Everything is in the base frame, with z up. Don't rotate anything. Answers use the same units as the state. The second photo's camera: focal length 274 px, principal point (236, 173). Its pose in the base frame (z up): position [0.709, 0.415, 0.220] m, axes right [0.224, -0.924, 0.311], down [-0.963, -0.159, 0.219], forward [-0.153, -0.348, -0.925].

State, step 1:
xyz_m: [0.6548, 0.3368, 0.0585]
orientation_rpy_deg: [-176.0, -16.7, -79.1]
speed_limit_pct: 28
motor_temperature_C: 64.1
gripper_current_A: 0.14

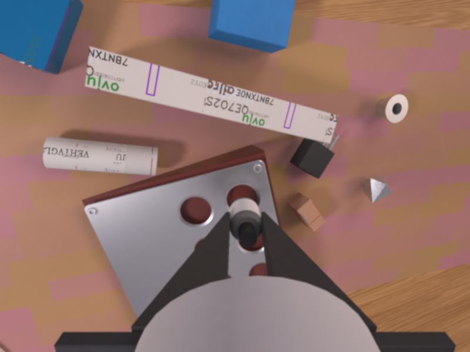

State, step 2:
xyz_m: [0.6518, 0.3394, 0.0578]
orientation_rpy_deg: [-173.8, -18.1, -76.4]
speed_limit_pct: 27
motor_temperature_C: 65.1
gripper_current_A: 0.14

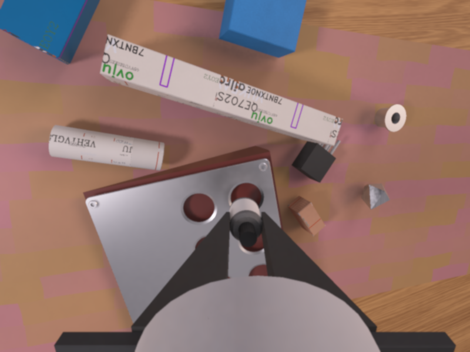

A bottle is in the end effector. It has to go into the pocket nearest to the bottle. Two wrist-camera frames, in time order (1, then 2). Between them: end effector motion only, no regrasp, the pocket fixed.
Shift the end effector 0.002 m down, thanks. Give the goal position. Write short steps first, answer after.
Now at [0.6518, 0.3394, 0.0578]
Move by [0.0000, 0.0000, -0.0020]
x: 0.6518 + 0.0000 = 0.6518
y: 0.3394 + 0.0000 = 0.3394
z: 0.0578 - 0.0020 = 0.0558
Final answer: [0.6518, 0.3394, 0.0558]

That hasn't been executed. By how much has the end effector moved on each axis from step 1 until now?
[-0.0030, 0.0026, -0.0007]

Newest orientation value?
[-173.8, -18.1, -76.4]
